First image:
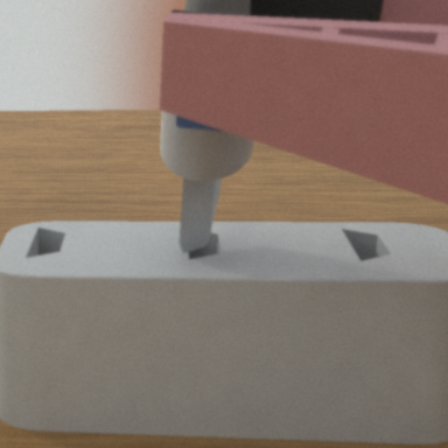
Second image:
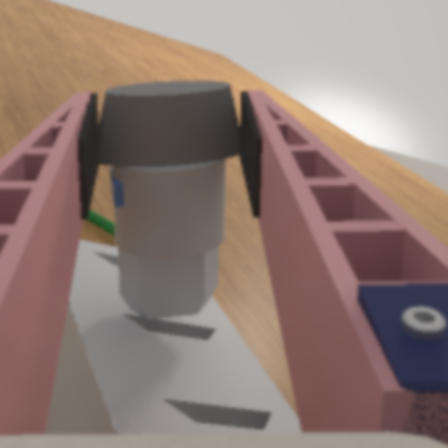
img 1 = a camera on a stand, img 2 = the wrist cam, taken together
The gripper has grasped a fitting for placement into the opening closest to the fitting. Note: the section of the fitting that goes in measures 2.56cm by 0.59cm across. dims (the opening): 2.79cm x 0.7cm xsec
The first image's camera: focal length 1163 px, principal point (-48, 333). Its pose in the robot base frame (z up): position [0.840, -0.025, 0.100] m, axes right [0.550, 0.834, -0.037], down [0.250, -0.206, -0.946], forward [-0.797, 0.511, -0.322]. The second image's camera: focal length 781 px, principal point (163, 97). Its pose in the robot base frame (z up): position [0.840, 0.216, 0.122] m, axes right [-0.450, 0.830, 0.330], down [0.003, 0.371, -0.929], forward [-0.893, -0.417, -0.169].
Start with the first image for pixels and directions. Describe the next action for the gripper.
Swing the fitting's top 2° left and 21° farther from the camera, pivoting on its tip. Twist it 8° counterclockwise, as seen from its top. Move the fitting 0.9 mm right and 2.0 mm farther from the camera. Then slide it straight in.
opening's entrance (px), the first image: (203, 243)
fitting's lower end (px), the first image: (200, 228)
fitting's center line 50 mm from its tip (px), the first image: (216, 13)
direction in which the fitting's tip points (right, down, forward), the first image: [0.07, 0.76, 0.64]
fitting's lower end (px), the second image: (171, 312)
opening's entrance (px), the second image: (174, 328)
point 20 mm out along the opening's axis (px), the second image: (200, 258)
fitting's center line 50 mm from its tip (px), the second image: (169, 127)
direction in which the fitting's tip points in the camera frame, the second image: [0.01, 0.95, 0.31]
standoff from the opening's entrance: 3.9 mm
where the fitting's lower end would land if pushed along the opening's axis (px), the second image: (166, 325)
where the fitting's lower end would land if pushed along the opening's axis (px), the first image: (199, 245)
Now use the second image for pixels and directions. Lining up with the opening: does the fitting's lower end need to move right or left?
right
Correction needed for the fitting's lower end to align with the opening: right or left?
right
